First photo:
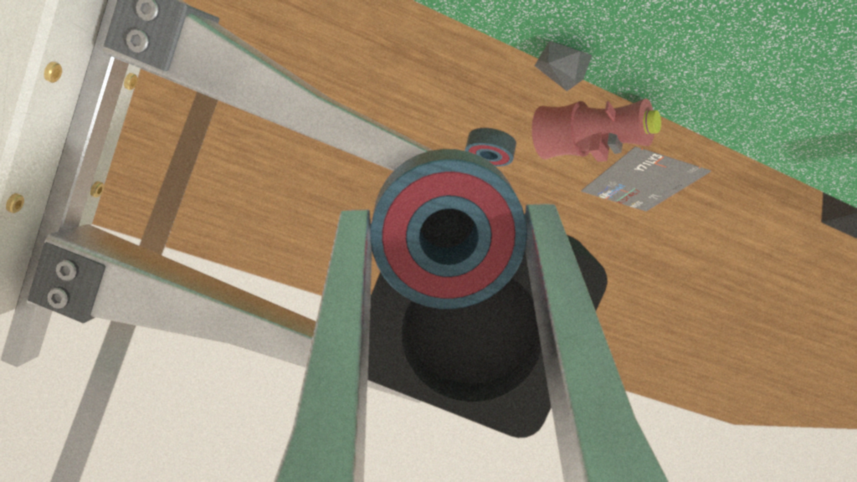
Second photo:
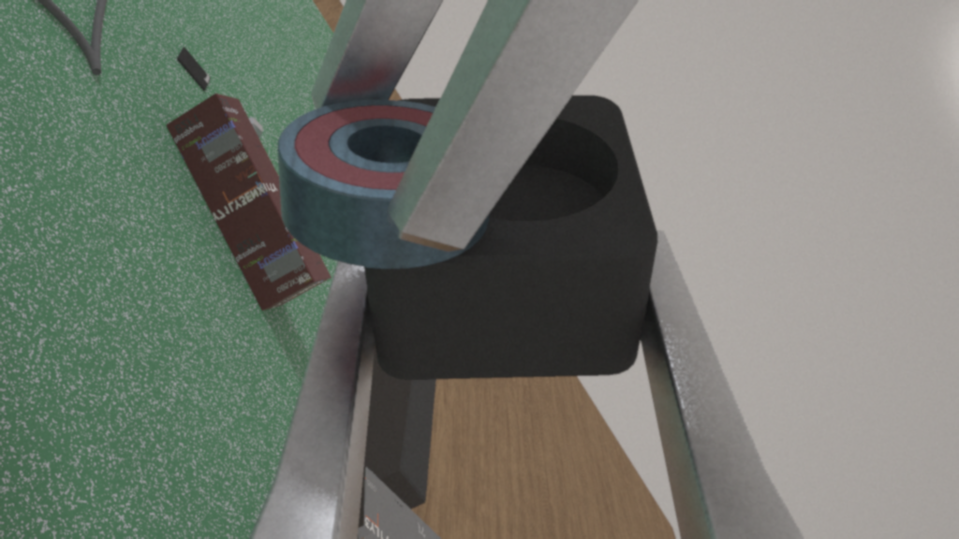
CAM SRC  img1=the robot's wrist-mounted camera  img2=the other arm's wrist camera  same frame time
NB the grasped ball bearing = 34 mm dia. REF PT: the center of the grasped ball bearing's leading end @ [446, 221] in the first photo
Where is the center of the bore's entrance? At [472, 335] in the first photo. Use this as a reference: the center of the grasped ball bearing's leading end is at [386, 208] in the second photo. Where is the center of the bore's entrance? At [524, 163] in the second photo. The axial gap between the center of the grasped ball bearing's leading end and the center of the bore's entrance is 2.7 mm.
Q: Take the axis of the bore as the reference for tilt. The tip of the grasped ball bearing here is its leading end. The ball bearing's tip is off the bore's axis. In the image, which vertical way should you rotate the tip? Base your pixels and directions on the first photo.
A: Down

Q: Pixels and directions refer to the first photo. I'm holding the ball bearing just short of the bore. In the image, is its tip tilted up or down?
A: Up

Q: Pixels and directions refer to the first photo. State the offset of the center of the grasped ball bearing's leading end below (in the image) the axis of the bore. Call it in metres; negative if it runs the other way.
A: -0.0282

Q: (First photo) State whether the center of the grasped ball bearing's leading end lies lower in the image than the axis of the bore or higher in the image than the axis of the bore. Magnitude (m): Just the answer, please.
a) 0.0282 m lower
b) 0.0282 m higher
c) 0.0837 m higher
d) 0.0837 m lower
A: b

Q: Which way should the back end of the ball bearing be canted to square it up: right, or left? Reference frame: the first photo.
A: It should be canted left.

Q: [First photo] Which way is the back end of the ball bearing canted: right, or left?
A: It's canted right.
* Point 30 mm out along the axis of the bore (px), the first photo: [475, 381]
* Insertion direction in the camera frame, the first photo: [0.04, -0.18, 0.98]
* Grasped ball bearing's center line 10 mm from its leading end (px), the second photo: [388, 154]
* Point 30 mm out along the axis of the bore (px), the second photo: [529, 5]
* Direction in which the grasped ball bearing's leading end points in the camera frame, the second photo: [-0.09, 0.81, 0.58]
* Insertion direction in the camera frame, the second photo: [0.01, 0.75, 0.67]
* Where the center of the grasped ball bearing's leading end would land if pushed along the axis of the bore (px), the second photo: [388, 221]
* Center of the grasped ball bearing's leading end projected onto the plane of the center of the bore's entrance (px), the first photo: [446, 219]

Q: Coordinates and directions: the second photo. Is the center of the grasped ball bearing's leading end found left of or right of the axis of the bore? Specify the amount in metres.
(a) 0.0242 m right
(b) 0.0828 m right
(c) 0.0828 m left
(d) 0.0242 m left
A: d

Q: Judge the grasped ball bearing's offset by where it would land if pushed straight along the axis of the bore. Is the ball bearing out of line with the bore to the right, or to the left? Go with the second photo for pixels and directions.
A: left
